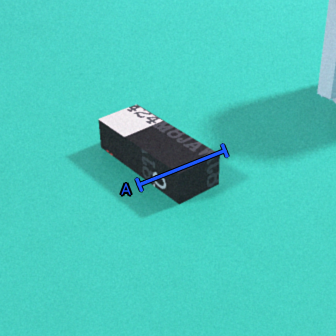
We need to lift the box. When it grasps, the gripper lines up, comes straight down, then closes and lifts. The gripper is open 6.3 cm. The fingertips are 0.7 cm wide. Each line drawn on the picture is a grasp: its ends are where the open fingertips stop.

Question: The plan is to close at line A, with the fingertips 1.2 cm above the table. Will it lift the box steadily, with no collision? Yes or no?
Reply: Yes
